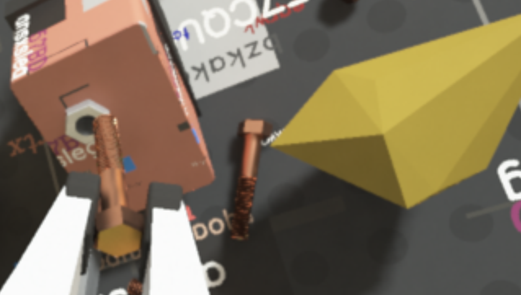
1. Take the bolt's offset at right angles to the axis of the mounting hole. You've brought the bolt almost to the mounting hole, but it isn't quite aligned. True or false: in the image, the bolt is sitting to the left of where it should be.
False
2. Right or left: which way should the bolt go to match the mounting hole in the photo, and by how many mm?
Left, 6.0 mm
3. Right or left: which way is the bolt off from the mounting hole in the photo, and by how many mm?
Right, 6.0 mm
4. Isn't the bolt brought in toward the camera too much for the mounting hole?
Yes
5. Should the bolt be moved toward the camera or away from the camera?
away from the camera
